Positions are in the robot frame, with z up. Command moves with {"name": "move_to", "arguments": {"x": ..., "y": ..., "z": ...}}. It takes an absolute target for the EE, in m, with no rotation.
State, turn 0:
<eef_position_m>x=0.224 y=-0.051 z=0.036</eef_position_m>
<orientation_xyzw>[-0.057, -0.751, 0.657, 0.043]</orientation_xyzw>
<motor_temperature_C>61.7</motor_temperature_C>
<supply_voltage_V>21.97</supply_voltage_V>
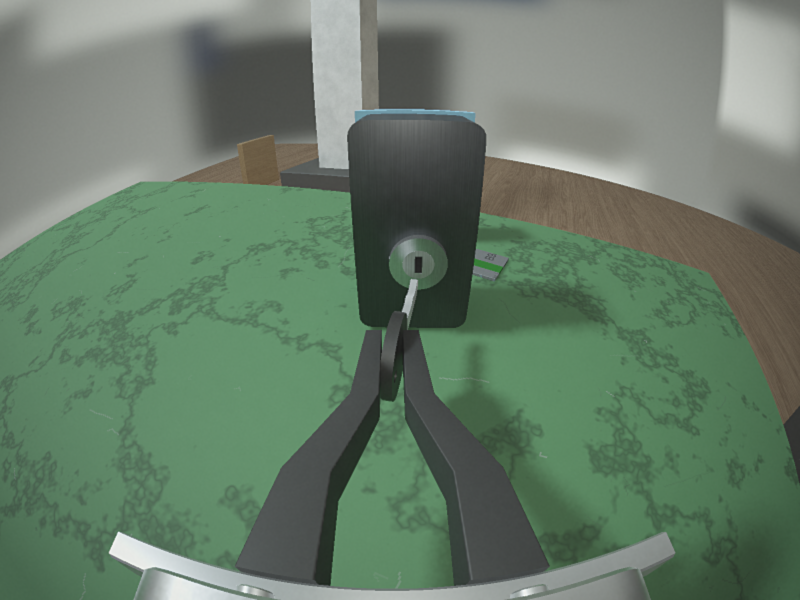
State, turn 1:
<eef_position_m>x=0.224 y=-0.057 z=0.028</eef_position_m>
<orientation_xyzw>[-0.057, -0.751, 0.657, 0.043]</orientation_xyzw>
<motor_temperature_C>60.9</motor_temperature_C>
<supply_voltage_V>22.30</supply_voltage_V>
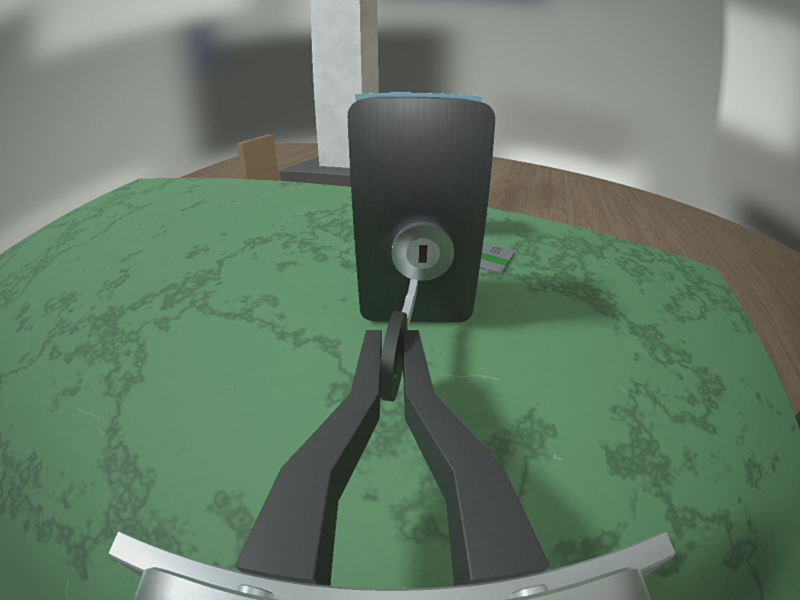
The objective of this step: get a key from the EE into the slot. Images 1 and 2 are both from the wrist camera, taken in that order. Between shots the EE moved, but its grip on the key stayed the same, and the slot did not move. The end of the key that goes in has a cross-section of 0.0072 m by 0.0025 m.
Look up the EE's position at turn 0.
x=0.224 y=-0.051 z=0.036
